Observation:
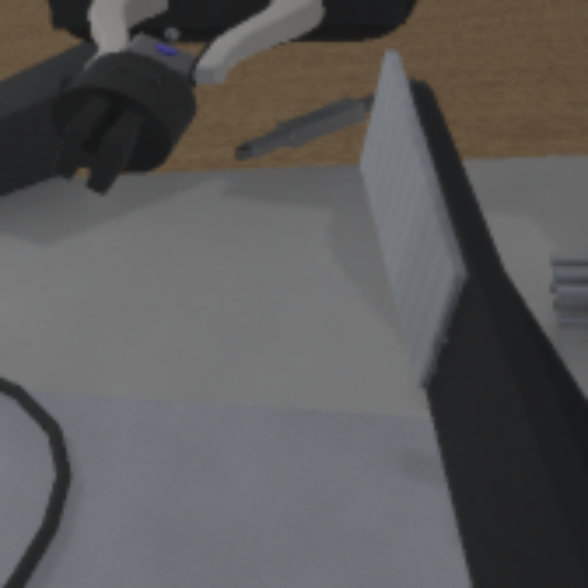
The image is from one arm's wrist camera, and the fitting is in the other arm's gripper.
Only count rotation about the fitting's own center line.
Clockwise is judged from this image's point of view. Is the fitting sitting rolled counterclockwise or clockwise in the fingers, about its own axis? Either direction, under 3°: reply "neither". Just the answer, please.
Clockwise

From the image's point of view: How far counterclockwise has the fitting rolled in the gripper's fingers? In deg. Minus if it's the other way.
-24

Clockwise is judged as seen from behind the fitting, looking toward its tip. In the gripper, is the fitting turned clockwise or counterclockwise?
Counterclockwise

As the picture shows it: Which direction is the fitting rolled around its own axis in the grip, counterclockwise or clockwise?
Clockwise
